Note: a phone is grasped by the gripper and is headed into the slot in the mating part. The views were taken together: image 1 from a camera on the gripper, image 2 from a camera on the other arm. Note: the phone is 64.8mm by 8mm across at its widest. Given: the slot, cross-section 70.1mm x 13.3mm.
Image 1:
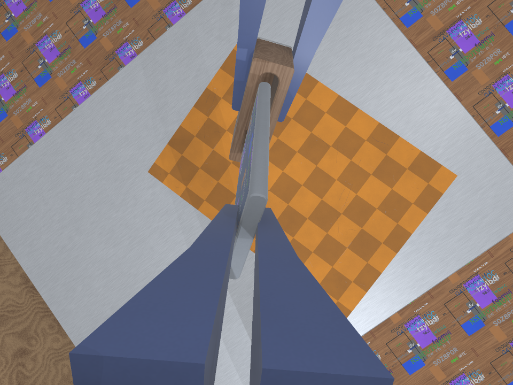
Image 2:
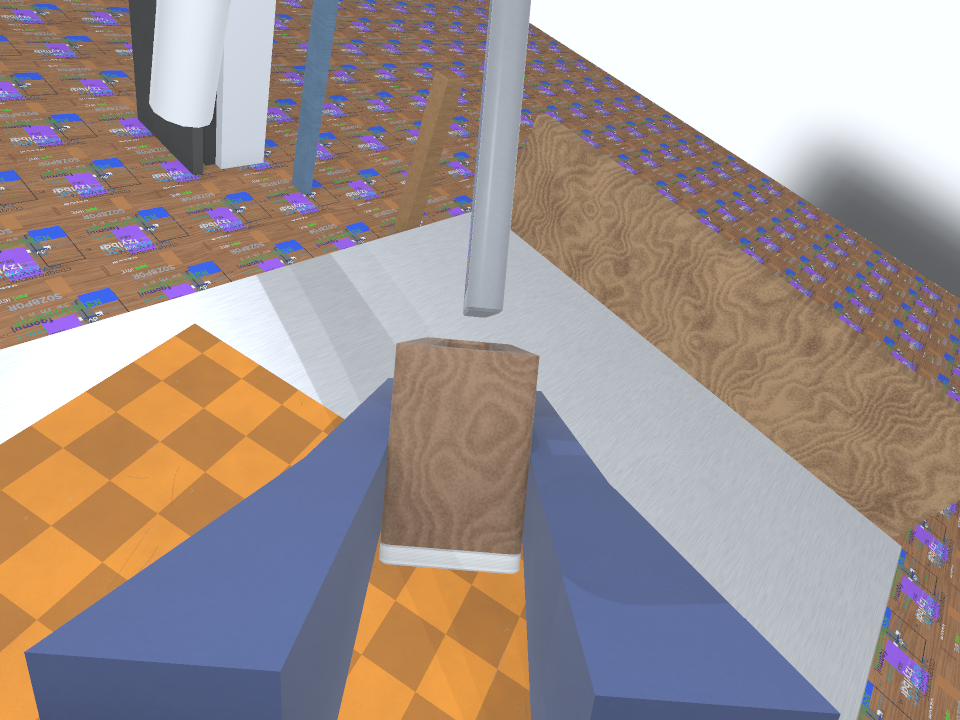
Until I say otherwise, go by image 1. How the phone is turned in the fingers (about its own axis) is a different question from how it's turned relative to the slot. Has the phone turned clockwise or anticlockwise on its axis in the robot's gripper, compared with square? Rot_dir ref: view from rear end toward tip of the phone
clockwise
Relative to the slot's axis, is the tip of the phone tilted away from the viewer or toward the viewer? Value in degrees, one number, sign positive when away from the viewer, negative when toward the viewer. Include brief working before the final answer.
Tip at [254, 124]
50 mm back along its center line: [250, 168]
If it were straight, that would be at [250, 168]
The difference has a component of 0.0 px toward the viewer
At about 1.31 px/mm, that's 0.0 / 1.31 = 0.0 mm
Its rear end leans asin(0.0 / 50) = 0° that way
Final answer: 0
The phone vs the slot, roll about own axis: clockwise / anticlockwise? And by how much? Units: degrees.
anticlockwise, 1 degree
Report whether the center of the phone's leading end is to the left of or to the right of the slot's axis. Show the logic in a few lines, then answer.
Tip at [254, 124], slot at [257, 119]
Gap along the axis ≈ 8.0 mm
Pushed straight in, it lands at [255, 118]
Its miss has a component of 2.7 px to the left
Scale that way ≈ 1.36 px/mm
Offset = 2.7 / 1.36 = 2.0 mm
Final answer: left
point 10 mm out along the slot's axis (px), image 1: [257, 126]
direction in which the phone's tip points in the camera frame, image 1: [0.05, -0.68, 0.73]
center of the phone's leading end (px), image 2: [478, 314]
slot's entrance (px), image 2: [468, 344]
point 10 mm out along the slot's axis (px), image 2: [472, 306]
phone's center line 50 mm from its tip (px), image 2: [495, 122]
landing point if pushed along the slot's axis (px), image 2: [476, 344]
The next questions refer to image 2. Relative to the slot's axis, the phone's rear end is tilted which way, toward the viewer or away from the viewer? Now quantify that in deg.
0 degrees
